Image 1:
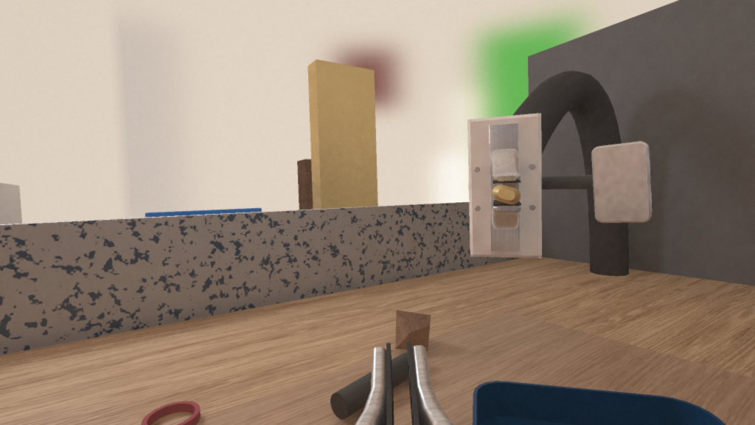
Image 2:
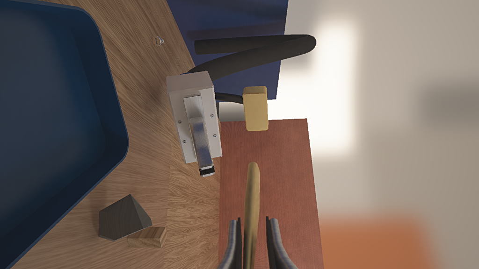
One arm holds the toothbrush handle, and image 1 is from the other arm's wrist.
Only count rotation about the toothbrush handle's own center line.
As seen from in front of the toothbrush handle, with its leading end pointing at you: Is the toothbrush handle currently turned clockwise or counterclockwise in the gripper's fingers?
Clockwise

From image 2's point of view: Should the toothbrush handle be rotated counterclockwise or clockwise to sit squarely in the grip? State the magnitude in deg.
Clockwise, 17.3°

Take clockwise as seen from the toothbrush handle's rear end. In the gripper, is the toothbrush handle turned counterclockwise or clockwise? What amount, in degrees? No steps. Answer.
Counterclockwise, 17.3°

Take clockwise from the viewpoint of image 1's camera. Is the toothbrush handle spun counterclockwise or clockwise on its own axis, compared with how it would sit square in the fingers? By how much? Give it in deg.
Clockwise, 17.3°

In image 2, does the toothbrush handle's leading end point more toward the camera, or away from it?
Away
